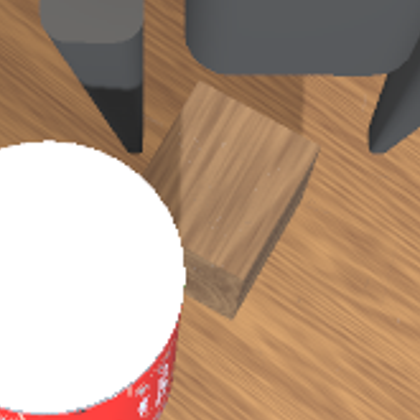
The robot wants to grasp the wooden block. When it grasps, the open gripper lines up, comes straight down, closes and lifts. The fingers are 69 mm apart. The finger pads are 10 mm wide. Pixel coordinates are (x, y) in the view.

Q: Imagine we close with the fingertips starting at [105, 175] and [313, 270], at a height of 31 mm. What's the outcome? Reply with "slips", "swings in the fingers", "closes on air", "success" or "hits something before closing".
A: success
